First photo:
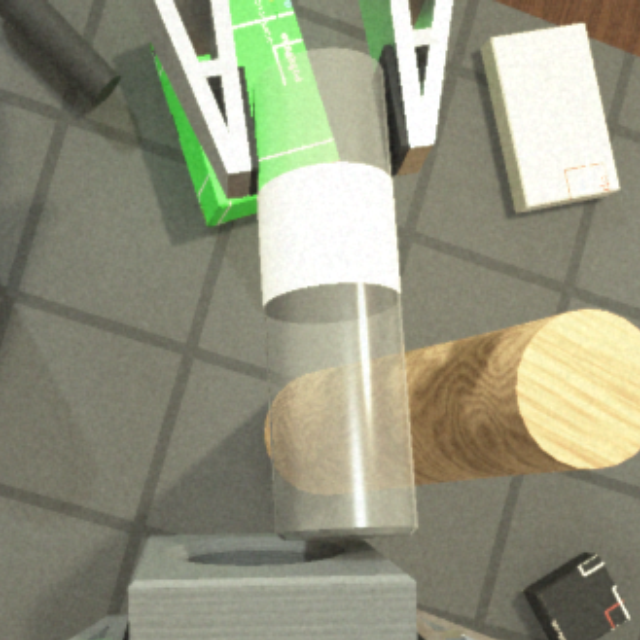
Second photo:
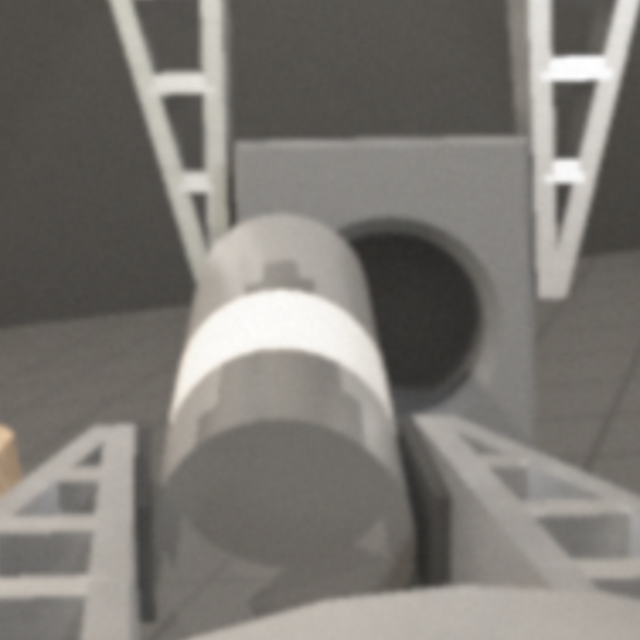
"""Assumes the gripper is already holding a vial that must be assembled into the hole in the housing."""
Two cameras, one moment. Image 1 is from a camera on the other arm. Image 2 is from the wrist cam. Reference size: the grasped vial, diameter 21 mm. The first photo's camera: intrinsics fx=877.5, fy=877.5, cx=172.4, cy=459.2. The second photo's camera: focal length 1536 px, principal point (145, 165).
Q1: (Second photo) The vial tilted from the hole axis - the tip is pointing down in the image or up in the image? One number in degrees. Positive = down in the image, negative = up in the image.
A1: -11
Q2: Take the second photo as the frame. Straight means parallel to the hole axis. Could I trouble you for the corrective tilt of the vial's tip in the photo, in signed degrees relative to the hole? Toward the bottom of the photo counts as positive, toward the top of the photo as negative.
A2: +11°
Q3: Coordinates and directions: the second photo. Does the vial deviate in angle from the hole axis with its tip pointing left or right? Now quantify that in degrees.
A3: Left, 1°
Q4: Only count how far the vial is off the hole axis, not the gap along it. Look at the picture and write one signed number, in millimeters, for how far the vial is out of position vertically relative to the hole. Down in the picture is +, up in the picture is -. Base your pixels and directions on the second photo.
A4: -4.1 mm
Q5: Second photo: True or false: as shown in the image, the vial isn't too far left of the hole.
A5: False
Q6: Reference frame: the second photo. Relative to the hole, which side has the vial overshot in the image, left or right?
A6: Left
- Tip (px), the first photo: (346, 537)
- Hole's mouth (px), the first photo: (253, 549)
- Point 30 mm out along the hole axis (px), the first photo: (249, 356)
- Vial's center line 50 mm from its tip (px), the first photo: (325, 219)
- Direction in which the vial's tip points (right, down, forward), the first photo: [0.04, 0.99, -0.13]
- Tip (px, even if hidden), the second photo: (281, 294)
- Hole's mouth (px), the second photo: (390, 326)
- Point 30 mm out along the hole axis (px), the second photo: (404, 358)
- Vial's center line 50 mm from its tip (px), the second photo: (281, 441)
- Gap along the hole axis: 2.2 mm
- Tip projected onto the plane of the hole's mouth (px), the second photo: (281, 292)
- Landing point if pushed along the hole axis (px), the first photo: (346, 552)
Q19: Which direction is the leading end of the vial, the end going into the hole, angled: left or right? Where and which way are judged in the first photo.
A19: right
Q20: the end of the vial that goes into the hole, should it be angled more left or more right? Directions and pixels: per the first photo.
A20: left
